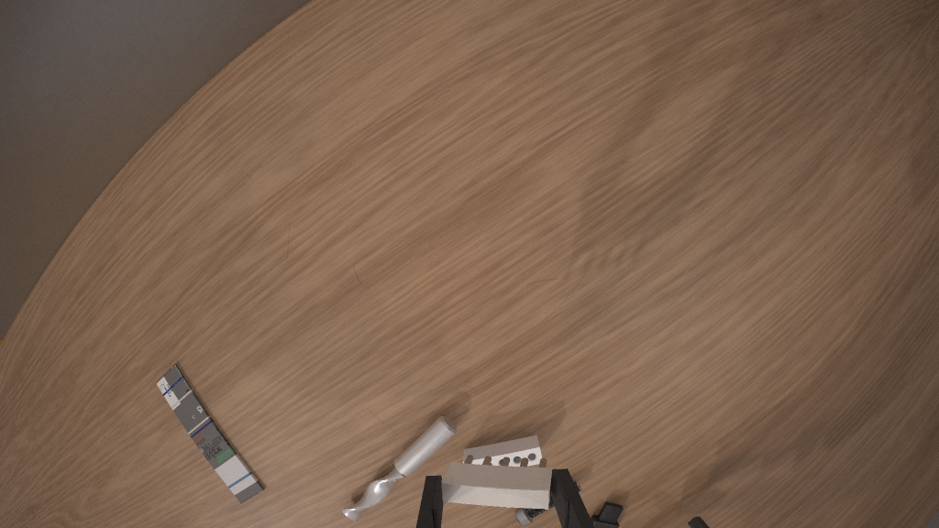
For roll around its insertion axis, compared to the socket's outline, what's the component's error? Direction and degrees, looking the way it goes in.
Clockwise 10.2°

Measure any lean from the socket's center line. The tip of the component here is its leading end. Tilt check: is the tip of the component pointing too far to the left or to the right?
right

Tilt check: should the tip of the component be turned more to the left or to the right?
left

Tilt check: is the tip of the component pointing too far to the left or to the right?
right

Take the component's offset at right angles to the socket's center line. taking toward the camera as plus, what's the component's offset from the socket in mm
+24 mm

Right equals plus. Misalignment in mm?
2 mm

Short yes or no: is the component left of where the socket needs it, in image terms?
No

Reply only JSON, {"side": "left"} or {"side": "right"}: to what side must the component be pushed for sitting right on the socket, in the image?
{"side": "left"}
